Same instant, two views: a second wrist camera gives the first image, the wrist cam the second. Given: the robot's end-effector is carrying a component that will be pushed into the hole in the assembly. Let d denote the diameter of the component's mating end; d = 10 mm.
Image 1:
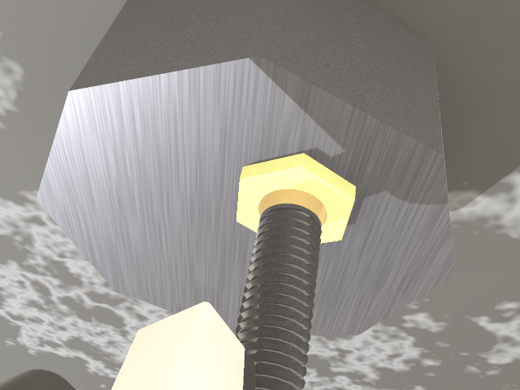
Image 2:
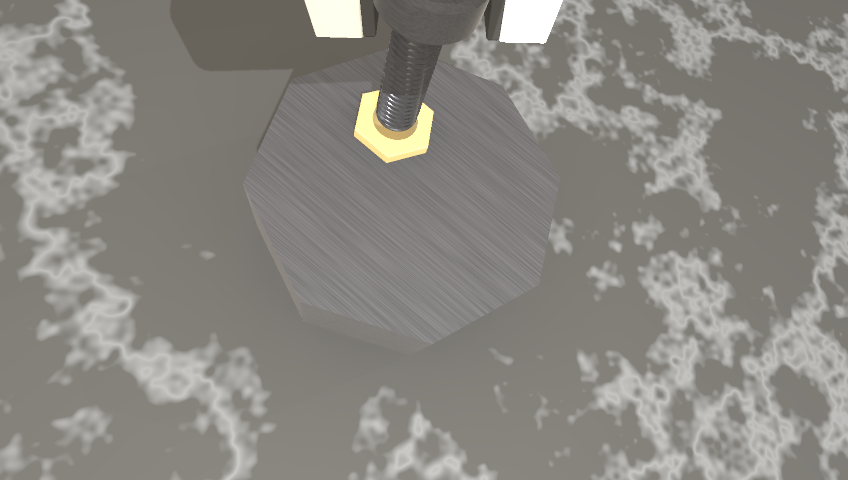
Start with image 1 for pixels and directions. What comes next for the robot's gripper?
It's lined up and straight, so slide it straight in.
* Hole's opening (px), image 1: (292, 212)
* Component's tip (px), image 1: (290, 222)
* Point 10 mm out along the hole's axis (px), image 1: (284, 264)
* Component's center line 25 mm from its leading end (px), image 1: (266, 376)
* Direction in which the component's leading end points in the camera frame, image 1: [0.16, -0.73, 0.66]
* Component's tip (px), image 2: (396, 114)
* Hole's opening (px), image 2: (395, 119)
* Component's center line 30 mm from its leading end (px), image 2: (421, 21)
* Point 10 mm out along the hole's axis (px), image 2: (402, 95)
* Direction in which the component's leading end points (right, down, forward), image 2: [-0.20, 0.30, 0.93]
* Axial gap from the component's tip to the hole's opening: 2.3 mm
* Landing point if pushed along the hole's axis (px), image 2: (394, 119)
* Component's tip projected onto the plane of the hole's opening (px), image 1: (292, 211)

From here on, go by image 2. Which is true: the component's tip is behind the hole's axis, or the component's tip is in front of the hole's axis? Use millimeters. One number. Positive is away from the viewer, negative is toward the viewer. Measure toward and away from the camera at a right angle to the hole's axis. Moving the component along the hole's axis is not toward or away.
0.1
